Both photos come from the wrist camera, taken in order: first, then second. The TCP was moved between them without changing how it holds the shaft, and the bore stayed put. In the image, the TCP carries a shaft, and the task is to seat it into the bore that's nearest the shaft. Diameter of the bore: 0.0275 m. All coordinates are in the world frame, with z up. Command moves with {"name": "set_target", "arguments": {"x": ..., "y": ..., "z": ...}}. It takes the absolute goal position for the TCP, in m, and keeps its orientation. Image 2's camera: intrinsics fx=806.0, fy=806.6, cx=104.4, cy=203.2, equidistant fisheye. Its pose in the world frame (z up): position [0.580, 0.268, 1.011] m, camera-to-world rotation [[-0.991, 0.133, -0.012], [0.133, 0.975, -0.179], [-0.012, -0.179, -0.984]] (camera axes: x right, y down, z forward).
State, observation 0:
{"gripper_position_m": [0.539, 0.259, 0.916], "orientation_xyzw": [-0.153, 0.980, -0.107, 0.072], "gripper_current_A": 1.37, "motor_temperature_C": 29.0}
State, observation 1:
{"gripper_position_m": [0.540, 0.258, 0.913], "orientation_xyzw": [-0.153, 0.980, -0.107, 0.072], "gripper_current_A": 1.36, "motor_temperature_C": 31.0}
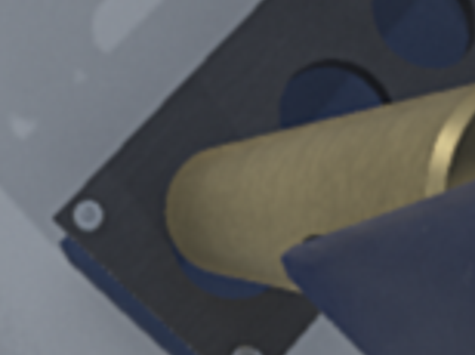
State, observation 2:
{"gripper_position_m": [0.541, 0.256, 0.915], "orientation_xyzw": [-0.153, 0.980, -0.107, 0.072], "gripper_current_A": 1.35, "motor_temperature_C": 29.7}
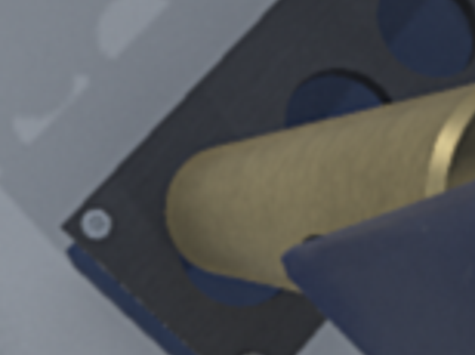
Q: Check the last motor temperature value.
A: 29.7 C
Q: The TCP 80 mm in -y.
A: {"name": "set_target", "arguments": {"x": 0.541, "y": 0.176, "z": 0.915}}
